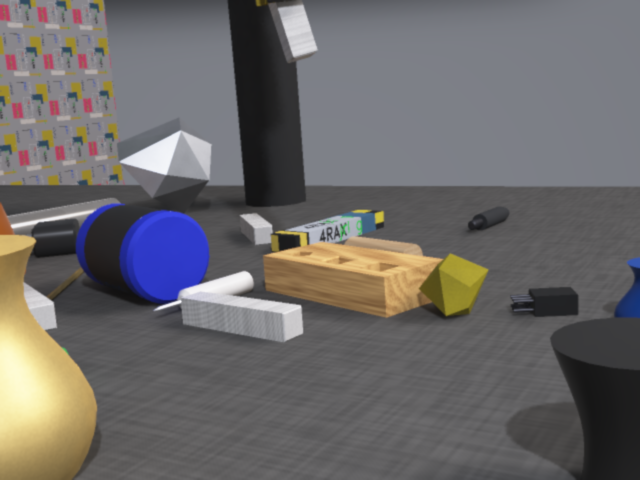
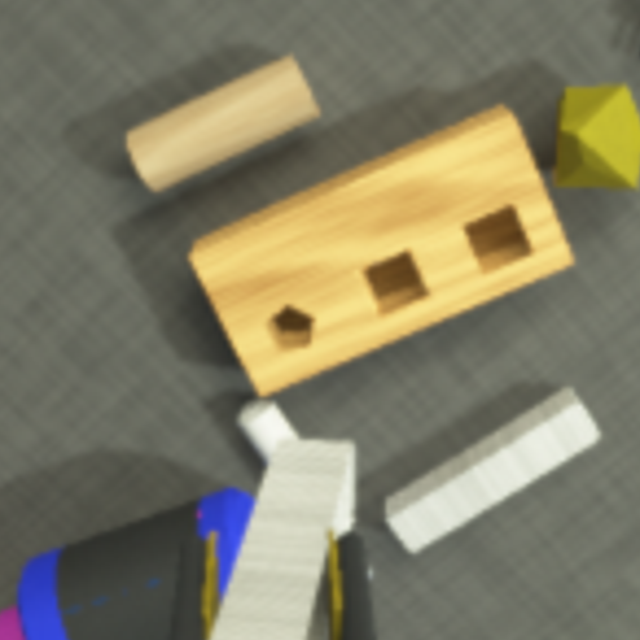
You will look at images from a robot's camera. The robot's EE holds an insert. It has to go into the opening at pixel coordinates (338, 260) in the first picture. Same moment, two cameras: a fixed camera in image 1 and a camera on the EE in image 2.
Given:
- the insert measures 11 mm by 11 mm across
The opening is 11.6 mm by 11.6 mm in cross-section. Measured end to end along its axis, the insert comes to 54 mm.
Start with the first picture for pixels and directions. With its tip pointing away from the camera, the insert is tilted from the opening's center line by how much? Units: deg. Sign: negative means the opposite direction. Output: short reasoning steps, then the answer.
If it were straight, the insert would be seen about 92° from end-on
It's seen about 97° from end-on
Its back end leans 97 - 92 = 5° away from the camera, so its tip points toward the camera
Answer: -5
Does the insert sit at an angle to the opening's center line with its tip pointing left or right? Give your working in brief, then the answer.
Tip at [302, 57]
20 mm back along its center line: [287, 11]
If it were straight, that would be at [299, 9]
The difference has a component of 11.5 px left
At about 2.37 px/mm, that's 11.5 / 2.37 = 4.9 mm
Its back end leans asin(4.9 / 20) = 14° that way, so its tip points right
Answer: right
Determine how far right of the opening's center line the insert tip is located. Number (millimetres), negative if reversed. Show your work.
Tip at [302, 57], opening at [338, 260]
Gap along the axis ≈ 85.9 mm
Pushed straight in, it lands at [316, 255]
Its miss has a component of 21.7 px left
Scale that way ≈ 2.29 px/mm
Offset = 21.7 / 2.29 = 9.5 mm
Answer: -9.5
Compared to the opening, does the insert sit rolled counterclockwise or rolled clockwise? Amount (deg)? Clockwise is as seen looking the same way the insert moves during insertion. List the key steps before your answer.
Across its tip, its midline runs from [291, 60] to [313, 54]
Matched to the opening, that would run from [294, 59] to [311, 55]
So it's rolled about 24° clockwise
Answer: 24° clockwise
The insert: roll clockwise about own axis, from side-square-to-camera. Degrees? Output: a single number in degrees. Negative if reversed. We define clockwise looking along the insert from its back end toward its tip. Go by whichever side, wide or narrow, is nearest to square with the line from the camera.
-18
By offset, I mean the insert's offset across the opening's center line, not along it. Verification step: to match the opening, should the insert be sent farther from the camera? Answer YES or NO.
NO
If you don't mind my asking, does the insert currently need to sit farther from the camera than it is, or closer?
closer
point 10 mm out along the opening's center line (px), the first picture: [336, 237]
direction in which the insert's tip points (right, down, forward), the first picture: [0.31, 0.95, 0.09]
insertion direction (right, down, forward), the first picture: [0.07, 0.98, 0.19]
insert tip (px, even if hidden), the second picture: [316, 468]
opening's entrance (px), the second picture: [393, 284]
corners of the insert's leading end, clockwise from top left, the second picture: [282, 438], [349, 443], [350, 497], [285, 492]
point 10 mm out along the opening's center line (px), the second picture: [396, 296]
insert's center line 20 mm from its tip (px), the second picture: [292, 554]
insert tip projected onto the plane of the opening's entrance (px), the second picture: [320, 306]
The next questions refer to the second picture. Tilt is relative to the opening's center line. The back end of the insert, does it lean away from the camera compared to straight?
Yes
